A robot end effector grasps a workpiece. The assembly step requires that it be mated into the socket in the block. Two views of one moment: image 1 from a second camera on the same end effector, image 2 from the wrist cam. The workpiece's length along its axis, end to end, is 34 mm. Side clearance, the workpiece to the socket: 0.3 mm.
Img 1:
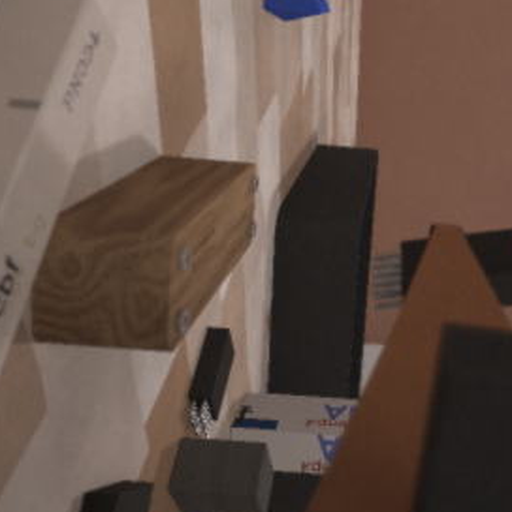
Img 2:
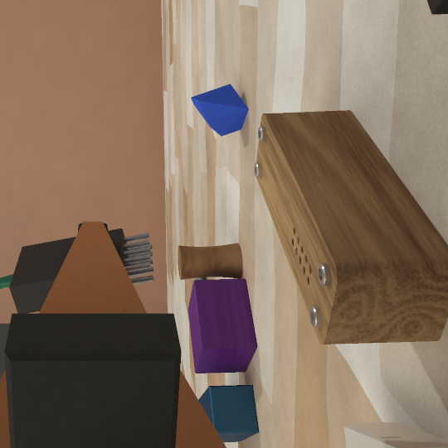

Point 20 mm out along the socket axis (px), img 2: [219, 257]
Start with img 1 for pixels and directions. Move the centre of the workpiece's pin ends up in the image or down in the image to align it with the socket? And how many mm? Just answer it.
4.3 mm up
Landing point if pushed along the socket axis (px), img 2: [305, 250]
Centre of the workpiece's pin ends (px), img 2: [151, 255]
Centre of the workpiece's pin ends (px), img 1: [373, 281]
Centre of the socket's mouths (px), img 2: [300, 255]
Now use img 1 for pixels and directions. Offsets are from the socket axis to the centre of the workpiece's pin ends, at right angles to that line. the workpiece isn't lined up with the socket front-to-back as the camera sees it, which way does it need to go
back, away from the camera
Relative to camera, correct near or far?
Far
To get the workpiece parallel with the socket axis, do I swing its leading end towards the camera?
Yes
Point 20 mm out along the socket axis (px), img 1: [297, 255]
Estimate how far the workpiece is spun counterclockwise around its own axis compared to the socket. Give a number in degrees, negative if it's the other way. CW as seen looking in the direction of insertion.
+11
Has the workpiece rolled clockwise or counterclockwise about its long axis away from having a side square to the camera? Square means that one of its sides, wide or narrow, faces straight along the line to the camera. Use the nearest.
Counterclockwise
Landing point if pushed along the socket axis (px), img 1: [200, 268]
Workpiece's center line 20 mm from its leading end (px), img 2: [72, 269]
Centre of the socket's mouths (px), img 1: [204, 248]
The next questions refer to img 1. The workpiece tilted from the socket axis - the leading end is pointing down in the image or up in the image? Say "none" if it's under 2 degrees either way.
Down
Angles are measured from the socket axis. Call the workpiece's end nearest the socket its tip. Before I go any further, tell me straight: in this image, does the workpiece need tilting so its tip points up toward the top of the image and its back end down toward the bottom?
Yes
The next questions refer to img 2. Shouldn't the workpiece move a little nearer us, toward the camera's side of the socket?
No
